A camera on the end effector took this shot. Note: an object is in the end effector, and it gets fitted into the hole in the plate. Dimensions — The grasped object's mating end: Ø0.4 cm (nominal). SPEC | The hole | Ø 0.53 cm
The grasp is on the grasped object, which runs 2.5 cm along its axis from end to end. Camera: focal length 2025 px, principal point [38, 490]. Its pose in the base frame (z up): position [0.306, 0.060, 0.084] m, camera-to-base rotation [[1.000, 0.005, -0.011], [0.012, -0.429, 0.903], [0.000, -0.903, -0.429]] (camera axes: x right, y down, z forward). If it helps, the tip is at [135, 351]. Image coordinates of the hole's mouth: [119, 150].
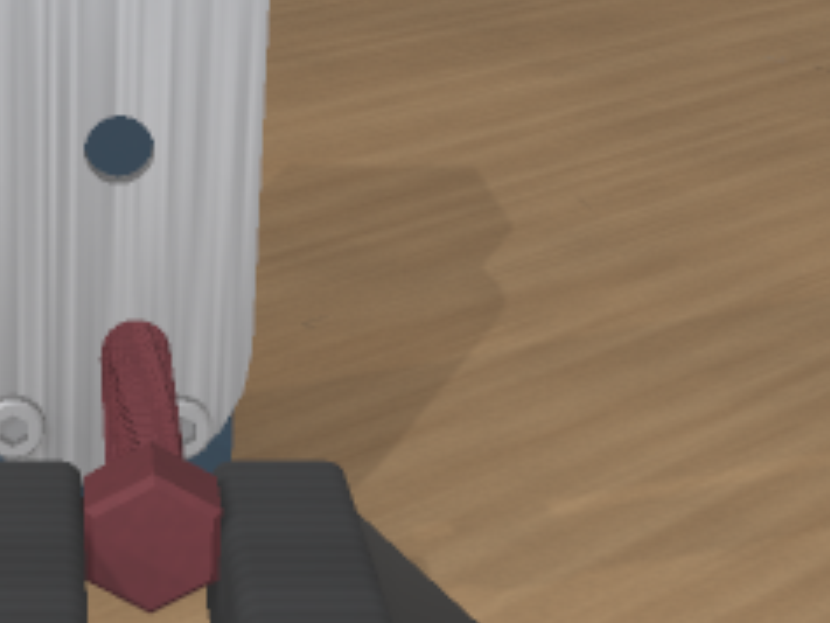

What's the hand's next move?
It's lined up and straight, so slide it straight in.
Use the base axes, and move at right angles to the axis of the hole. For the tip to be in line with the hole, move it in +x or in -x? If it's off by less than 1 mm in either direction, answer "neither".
neither
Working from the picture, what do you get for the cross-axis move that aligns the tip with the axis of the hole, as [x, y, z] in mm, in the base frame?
[0.1, 0.0, 0.0]
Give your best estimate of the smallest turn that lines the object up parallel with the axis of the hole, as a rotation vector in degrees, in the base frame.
[0, 0, 0]
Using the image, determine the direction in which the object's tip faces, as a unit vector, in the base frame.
[0.00, 1.00, 0.00]
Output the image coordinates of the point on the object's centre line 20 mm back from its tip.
[148, 505]
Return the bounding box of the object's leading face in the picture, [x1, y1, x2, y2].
[100, 318, 170, 383]
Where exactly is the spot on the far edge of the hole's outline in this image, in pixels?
[122, 184]
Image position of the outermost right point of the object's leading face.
[170, 347]
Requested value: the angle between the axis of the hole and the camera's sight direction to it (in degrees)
16°
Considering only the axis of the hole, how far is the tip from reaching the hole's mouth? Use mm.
40.9 mm
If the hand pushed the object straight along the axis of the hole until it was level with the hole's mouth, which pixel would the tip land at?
[118, 150]
